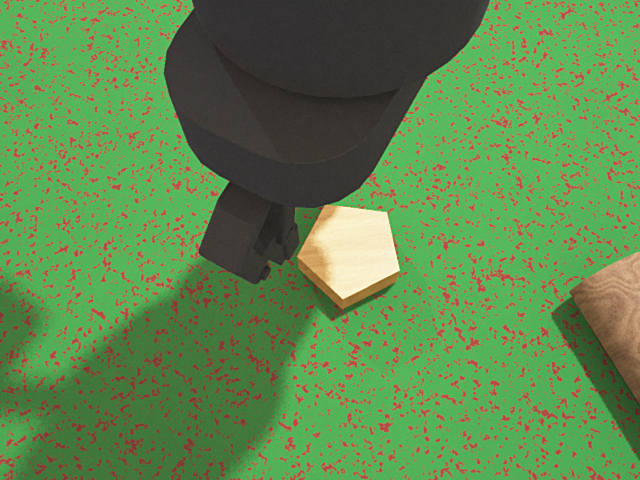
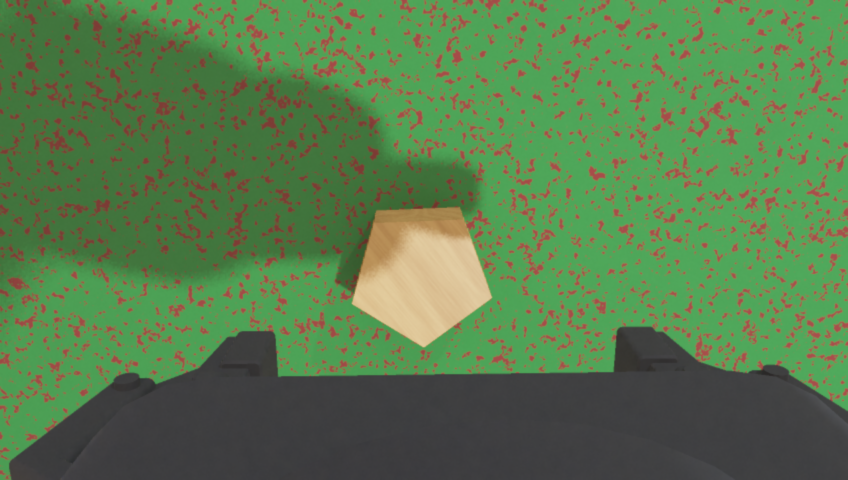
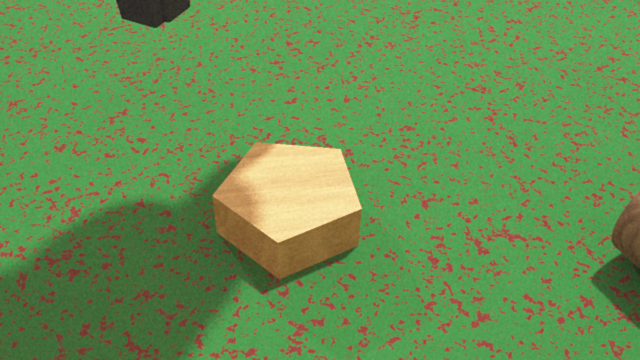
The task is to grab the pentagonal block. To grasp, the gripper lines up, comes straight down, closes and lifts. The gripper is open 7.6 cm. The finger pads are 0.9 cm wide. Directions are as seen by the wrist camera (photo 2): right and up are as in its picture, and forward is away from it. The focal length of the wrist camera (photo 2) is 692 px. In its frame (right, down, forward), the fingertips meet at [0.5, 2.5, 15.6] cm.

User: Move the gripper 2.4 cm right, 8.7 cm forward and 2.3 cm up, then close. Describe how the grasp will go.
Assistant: A finger hits the pentagonal block on the way in.

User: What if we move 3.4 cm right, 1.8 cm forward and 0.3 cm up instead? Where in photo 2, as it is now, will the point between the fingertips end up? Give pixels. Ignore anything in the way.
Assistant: [581, 331]

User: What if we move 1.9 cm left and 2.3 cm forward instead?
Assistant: [368, 338]
